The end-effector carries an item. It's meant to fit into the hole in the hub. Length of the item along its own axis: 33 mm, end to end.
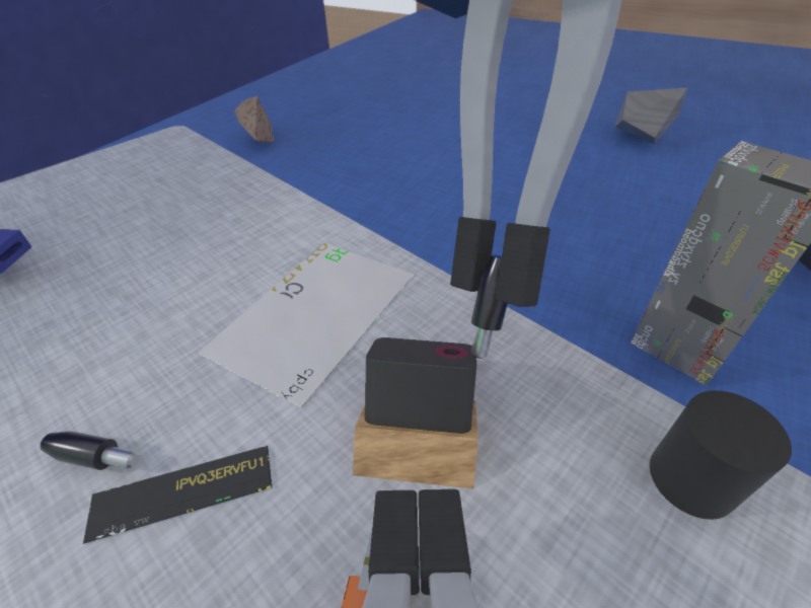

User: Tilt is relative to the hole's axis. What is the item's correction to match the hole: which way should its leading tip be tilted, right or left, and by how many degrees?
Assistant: Right, 7 degrees
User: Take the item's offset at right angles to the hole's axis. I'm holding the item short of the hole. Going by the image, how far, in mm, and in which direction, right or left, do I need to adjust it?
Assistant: 9.0 mm, left
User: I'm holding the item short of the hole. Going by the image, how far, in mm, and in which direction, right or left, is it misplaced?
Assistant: 9.0 mm, right
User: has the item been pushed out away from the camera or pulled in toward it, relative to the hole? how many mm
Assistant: pulled in toward the camera, 2.6 mm
